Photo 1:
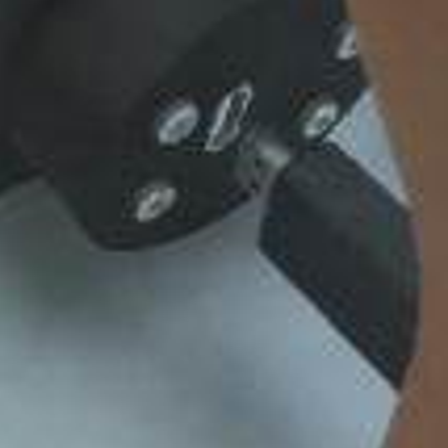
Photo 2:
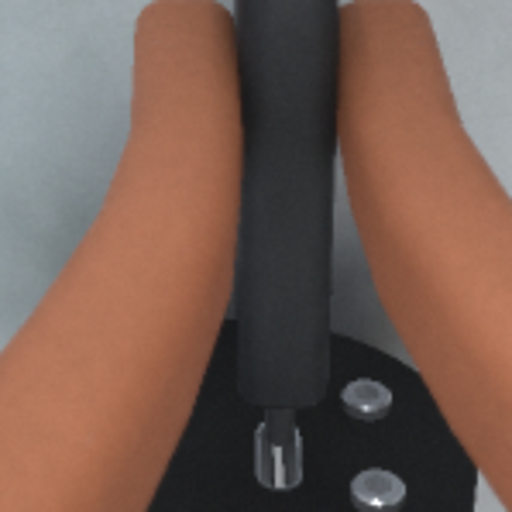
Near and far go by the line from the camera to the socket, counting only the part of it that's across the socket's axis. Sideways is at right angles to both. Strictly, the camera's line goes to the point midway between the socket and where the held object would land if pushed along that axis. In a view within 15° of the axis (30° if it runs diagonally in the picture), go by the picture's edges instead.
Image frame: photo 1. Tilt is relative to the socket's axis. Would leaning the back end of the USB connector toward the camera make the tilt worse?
Yes
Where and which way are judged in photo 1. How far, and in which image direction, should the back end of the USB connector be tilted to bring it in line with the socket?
3° to the left
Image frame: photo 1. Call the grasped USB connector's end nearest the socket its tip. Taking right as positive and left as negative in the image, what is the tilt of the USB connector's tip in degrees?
-3°
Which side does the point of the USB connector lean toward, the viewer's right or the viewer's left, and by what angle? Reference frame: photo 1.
The viewer's left, 3°
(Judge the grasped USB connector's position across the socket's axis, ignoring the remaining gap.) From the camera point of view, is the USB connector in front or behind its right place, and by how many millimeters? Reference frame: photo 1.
Behind, 1.2 mm
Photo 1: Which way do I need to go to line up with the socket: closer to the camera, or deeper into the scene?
Closer to the camera.
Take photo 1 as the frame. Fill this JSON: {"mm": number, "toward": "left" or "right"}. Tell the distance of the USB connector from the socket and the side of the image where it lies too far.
{"mm": 0.7, "toward": "left"}
